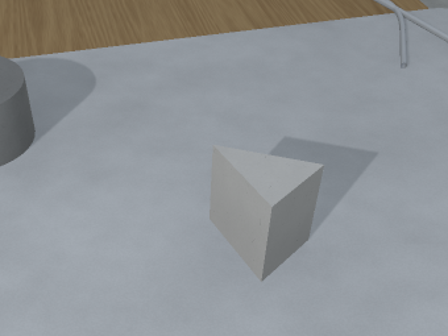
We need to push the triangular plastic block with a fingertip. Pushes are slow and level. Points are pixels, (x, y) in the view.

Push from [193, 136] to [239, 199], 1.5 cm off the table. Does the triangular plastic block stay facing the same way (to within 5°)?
No.
